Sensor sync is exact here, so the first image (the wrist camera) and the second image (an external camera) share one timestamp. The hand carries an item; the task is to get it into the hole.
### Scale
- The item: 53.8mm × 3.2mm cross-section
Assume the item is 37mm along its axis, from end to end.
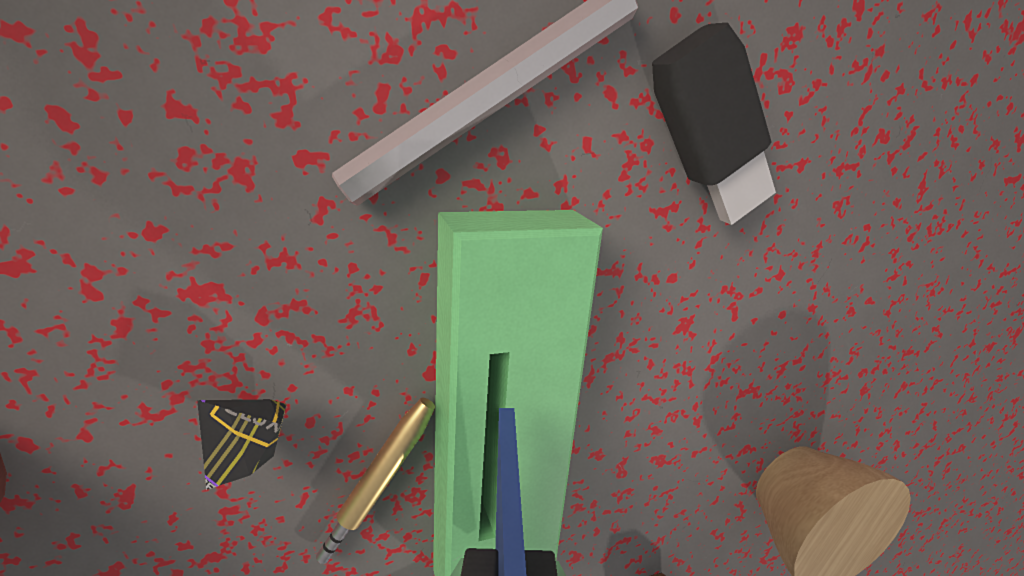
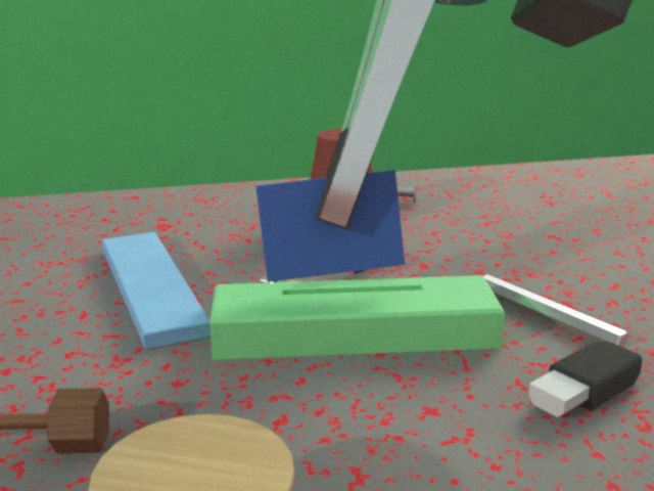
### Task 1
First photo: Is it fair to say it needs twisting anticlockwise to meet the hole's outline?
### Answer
No
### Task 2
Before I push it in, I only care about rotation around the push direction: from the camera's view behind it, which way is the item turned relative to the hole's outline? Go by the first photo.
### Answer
Counterclockwise
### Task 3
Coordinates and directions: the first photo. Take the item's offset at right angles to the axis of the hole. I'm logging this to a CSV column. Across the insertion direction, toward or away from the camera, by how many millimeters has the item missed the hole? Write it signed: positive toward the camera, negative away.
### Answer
-6
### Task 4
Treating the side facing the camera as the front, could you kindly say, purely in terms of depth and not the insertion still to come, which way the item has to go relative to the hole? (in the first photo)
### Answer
Toward the front
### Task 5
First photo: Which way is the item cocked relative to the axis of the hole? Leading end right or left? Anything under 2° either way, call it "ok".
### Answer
Right
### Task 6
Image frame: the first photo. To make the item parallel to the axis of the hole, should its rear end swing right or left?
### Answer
Right
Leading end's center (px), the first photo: [503, 498]
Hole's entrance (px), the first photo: [492, 454]
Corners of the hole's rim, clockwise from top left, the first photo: [489, 354], [509, 352], [495, 537], [478, 541]
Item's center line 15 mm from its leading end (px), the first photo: [505, 558]
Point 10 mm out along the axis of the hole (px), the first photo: [505, 484]
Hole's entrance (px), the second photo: [352, 289]
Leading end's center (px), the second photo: [336, 273]
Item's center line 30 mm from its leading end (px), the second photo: [327, 196]
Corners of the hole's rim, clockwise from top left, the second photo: [282, 289], [421, 285], [423, 289], [282, 294]
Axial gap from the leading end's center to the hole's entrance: 8 mm
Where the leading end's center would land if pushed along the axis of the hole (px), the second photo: [336, 291]
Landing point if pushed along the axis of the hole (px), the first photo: [493, 475]
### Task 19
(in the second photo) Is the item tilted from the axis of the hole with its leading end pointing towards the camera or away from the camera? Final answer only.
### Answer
Towards
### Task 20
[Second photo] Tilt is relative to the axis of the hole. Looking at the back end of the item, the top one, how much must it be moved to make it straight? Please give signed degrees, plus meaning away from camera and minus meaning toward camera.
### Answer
-15°
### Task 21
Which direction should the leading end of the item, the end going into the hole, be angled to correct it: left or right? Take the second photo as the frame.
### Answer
left
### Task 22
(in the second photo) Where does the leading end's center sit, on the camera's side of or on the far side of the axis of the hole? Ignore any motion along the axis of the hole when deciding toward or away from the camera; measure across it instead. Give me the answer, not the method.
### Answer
Camera's side
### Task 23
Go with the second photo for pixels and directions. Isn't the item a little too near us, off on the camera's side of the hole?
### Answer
Yes
